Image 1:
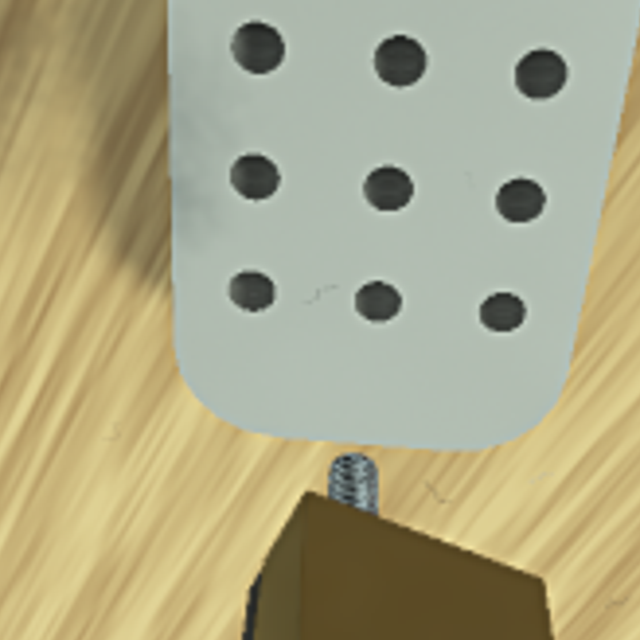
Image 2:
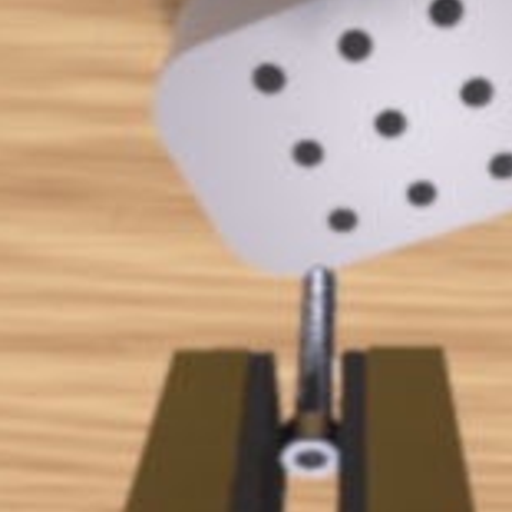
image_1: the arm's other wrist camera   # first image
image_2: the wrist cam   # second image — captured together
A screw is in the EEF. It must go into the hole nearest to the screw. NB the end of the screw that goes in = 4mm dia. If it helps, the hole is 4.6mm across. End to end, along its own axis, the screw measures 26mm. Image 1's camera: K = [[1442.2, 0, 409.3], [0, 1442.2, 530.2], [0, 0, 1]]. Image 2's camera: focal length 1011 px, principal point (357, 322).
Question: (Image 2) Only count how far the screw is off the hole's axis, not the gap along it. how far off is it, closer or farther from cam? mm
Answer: closer, 3.0 mm
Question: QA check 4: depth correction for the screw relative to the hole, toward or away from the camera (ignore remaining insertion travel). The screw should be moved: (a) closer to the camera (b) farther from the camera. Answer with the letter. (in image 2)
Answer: b
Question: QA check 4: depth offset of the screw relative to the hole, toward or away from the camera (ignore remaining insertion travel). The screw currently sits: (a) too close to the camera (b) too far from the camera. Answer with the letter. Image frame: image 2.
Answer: a
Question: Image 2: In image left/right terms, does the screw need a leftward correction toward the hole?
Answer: Yes
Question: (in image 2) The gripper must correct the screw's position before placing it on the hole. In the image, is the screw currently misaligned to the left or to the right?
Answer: To the right
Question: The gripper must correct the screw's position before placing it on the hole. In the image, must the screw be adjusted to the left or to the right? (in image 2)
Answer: To the left
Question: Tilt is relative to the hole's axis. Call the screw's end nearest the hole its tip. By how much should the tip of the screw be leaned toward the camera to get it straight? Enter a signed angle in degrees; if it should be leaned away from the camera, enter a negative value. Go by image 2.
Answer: -2°
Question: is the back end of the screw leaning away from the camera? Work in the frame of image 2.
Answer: yes
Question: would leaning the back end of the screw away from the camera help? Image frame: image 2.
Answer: no
